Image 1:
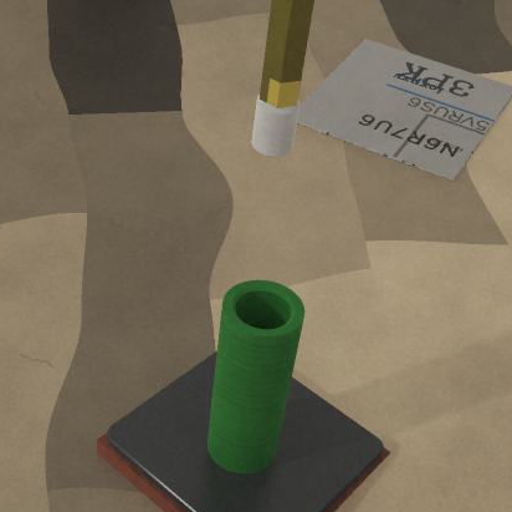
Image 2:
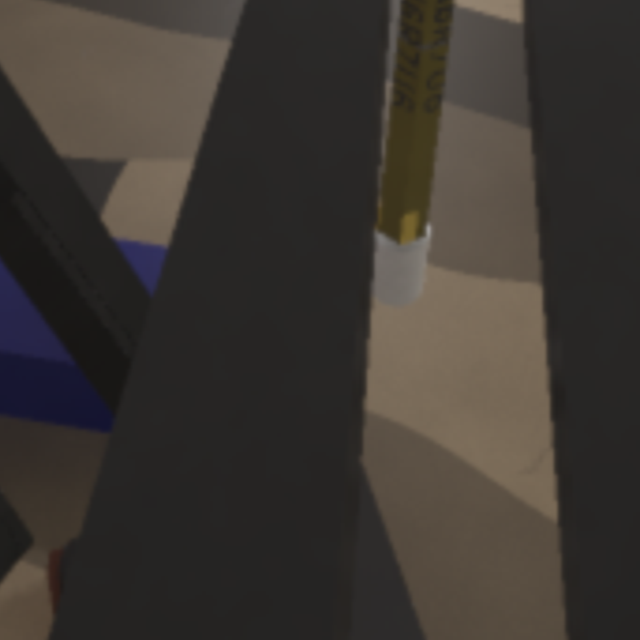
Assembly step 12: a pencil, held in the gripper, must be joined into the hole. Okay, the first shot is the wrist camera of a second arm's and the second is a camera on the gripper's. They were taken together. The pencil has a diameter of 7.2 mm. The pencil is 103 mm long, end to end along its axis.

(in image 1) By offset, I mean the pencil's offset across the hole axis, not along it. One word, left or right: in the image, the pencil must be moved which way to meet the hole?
right
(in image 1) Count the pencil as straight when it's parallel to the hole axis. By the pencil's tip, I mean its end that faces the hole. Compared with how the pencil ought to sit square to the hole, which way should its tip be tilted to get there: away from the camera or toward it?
Toward it
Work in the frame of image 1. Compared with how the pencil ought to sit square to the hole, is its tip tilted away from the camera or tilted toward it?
Away from the camera
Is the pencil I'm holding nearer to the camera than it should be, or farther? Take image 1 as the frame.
It's farther than it should be.
